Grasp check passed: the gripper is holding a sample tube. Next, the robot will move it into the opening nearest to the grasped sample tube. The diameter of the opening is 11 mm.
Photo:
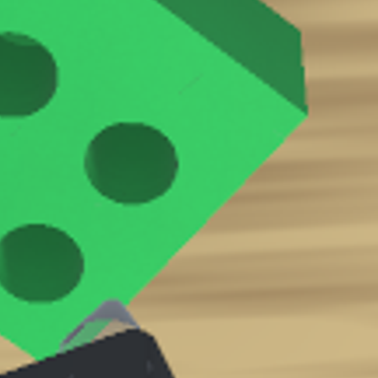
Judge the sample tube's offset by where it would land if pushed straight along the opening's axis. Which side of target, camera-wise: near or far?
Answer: Near.

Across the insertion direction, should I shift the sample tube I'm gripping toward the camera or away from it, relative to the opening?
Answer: I should shift it away from the camera.

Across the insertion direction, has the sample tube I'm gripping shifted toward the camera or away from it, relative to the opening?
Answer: It has shifted toward the camera.
